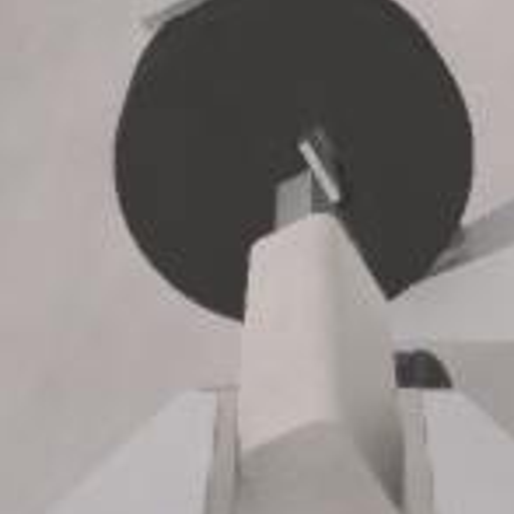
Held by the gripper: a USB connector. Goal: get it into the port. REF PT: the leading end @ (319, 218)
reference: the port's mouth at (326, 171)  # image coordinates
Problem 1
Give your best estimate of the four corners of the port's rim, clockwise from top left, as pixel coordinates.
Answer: (288, 142), (319, 125), (363, 199), (332, 216)

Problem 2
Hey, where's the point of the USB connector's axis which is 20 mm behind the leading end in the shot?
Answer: (320, 323)

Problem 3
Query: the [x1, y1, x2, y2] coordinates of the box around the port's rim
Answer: [288, 125, 363, 216]

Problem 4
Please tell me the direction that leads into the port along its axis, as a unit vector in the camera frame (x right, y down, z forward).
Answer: [-0.06, -0.29, 0.96]

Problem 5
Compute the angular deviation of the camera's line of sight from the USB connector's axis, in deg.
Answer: 30

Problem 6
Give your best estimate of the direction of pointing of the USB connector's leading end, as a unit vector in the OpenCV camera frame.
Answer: [-0.01, -0.41, 0.91]

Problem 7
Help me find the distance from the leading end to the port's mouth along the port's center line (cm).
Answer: 2.8

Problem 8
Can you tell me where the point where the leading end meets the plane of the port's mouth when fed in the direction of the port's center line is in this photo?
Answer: (306, 137)

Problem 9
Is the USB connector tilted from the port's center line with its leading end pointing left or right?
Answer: right

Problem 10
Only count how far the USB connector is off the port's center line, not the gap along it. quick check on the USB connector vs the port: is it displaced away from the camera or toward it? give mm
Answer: toward the camera, 5 mm

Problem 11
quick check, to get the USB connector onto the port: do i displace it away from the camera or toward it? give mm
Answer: away from the camera, 5 mm

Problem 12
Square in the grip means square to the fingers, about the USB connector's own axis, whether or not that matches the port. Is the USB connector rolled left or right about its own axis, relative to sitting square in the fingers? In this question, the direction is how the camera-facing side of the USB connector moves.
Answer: left

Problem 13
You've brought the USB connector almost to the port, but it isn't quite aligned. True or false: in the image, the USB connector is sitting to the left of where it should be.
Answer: True

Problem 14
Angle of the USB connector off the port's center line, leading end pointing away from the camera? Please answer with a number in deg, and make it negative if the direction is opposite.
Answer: -7

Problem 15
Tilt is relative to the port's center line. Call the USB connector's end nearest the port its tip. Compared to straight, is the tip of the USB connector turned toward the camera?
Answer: Yes
